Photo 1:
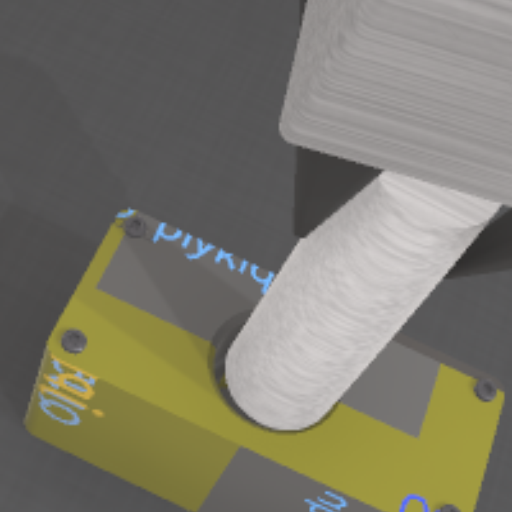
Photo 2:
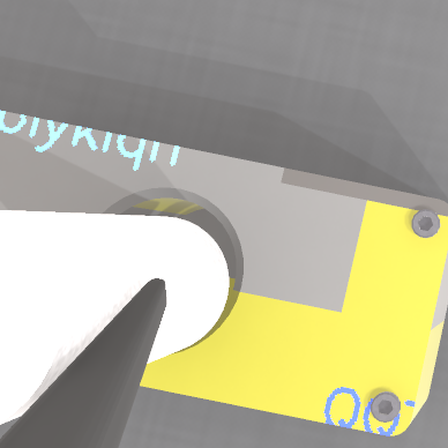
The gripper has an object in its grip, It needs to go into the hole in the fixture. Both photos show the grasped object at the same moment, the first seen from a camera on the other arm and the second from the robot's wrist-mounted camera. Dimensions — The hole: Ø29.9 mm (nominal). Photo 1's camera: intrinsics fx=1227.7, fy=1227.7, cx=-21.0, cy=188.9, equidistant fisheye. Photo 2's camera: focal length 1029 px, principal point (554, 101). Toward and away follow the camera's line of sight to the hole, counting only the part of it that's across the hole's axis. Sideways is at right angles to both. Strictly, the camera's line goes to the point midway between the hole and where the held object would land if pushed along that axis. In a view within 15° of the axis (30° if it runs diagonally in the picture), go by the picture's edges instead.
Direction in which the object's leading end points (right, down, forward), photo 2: [-0.08, 0.12, 0.99]
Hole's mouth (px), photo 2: (159, 270)
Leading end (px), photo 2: (159, 284)
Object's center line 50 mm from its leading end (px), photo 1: (363, 266)
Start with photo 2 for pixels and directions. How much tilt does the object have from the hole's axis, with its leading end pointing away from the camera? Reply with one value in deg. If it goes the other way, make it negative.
+2
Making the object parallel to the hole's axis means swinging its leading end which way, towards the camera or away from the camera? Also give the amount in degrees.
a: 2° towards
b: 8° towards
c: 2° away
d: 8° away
a
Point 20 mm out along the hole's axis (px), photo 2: (122, 271)
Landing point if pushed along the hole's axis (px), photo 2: (162, 284)
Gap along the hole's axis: 1.8 mm
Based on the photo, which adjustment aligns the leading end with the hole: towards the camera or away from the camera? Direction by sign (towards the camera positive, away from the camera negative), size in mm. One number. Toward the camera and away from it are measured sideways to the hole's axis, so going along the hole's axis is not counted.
-0.7
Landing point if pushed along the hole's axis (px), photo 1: (278, 380)
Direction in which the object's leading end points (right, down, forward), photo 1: [-0.13, 0.56, 0.82]
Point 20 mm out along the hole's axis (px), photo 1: (303, 325)
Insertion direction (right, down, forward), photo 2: [-0.04, 0.16, 0.99]
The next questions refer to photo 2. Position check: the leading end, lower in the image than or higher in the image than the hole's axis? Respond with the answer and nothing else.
Lower
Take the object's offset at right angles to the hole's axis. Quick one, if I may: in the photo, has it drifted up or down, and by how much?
Down, 2.8 mm
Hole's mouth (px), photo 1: (276, 369)
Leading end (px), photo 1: (280, 376)
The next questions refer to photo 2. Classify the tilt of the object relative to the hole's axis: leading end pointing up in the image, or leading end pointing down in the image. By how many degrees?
Up, 2°
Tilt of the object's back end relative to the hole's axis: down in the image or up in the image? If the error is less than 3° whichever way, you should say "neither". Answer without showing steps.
neither
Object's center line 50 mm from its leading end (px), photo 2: (61, 302)
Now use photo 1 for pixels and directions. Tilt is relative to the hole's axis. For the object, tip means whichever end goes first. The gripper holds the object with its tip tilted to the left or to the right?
The tip is tilted to the left.
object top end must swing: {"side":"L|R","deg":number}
{"side":"L","deg":3}
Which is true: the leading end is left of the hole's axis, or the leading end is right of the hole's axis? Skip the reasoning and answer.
Right
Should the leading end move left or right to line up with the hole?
Left
